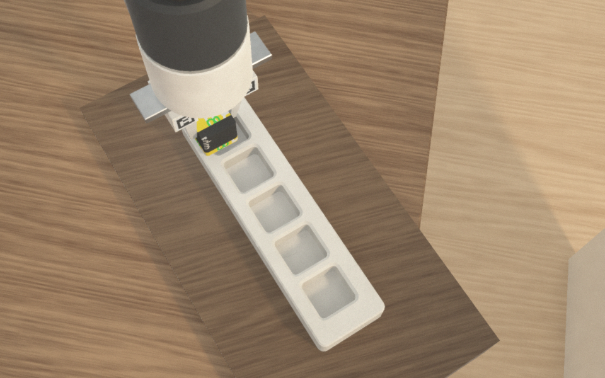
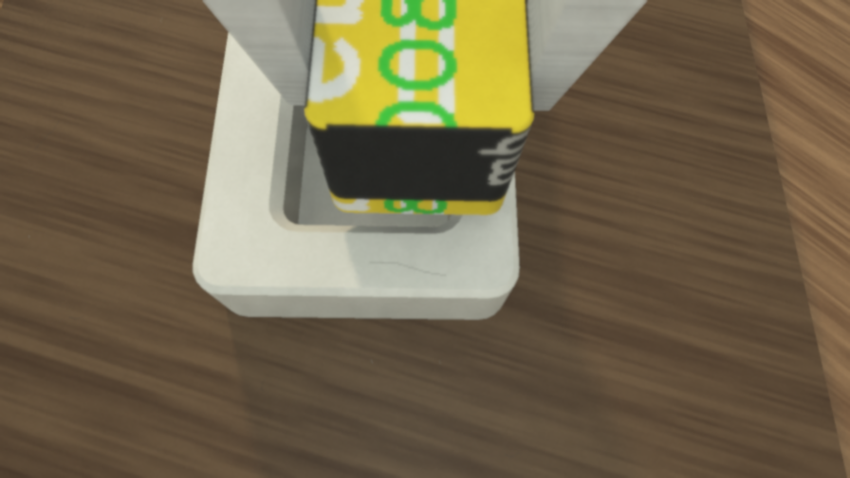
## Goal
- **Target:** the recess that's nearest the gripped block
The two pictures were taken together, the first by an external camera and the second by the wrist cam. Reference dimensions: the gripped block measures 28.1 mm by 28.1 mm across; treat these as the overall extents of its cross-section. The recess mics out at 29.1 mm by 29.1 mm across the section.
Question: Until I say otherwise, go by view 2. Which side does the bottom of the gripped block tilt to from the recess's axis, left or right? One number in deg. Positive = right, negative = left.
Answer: 0
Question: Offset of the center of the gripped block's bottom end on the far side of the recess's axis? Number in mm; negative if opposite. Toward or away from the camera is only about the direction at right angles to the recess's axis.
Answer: -0.9
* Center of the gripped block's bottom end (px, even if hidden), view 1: (213, 134)
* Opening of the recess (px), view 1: (224, 130)
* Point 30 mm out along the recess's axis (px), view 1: (220, 111)
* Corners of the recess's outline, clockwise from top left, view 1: (197, 125), (231, 107), (250, 136), (216, 154)
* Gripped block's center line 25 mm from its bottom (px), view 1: (210, 118)
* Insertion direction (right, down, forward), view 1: [-0.02, 0.39, 0.92]
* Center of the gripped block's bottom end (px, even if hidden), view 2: (419, 139)
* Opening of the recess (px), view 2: (369, 144)
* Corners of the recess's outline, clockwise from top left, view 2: (293, 73), (451, 76), (452, 222), (278, 220)
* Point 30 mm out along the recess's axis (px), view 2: (353, 28)
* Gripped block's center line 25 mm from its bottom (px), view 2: (420, 43)
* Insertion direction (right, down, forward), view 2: [-0.02, 0.34, 0.94]
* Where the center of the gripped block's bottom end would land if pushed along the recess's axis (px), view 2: (418, 146)
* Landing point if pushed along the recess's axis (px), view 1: (214, 135)
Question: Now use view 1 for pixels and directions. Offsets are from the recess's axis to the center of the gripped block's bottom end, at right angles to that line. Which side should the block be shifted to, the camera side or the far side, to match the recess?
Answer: The far side, 2.8 mm.
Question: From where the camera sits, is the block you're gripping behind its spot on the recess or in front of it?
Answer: In front
